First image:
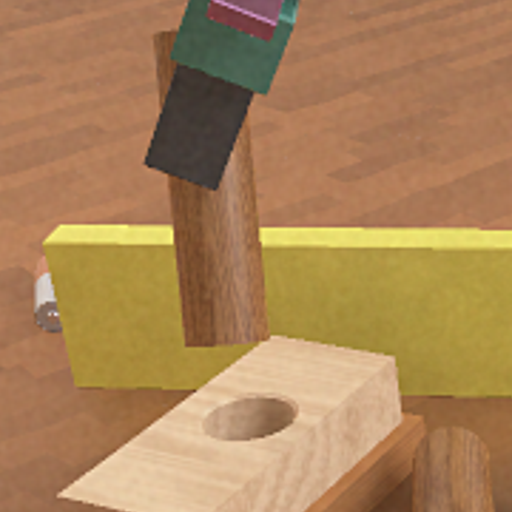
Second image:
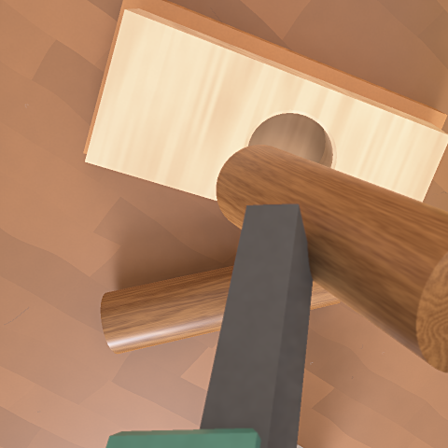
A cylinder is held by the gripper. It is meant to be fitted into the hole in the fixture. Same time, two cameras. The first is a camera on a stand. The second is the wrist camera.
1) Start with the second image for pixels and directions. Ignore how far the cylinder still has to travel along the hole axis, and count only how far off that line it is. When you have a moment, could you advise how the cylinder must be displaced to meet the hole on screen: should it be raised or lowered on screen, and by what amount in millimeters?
Raised, 0.8 mm

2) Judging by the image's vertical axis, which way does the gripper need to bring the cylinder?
Up

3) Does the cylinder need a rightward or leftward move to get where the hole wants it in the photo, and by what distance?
Rightward, 11.4 mm

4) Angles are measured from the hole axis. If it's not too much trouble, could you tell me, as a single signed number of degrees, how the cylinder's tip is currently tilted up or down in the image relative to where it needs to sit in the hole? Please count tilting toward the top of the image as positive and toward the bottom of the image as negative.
-2.1°

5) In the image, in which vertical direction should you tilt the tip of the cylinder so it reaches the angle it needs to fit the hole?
Up

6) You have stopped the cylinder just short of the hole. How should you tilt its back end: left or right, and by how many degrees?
Left, 22.0°

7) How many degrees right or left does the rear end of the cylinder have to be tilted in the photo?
22.0° left.

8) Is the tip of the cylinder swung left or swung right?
It's swung left.
